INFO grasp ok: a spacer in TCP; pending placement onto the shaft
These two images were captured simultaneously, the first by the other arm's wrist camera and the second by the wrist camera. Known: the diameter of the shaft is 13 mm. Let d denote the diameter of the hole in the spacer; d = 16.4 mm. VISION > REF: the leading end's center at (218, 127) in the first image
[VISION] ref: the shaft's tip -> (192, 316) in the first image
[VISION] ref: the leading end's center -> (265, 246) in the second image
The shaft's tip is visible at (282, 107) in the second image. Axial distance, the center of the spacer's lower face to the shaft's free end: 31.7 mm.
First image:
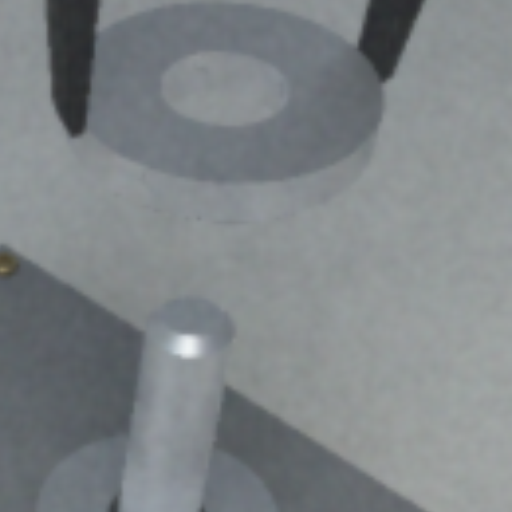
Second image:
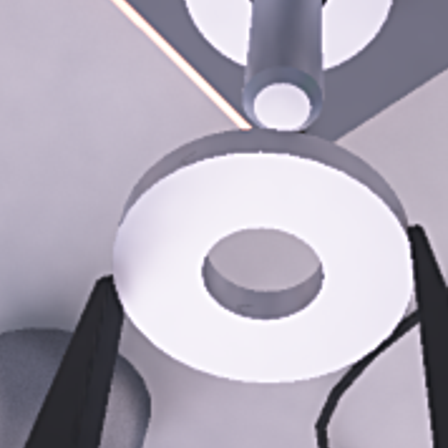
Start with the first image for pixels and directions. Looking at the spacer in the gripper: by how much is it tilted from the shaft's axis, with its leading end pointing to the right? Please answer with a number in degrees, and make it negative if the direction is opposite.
1
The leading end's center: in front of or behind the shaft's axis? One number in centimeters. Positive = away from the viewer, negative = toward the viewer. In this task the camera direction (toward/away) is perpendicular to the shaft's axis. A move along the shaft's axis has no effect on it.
-0.18
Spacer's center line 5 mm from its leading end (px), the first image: (223, 92)
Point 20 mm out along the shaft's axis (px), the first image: (213, 197)
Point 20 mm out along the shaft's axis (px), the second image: (278, 184)
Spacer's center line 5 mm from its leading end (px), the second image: (263, 271)
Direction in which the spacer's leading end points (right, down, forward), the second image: [0.03, -0.50, 0.87]
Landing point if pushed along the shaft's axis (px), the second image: (273, 114)
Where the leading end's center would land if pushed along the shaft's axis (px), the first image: (184, 323)
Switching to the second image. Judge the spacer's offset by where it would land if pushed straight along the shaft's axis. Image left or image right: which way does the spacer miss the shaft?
Image left
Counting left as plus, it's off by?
1.4 mm
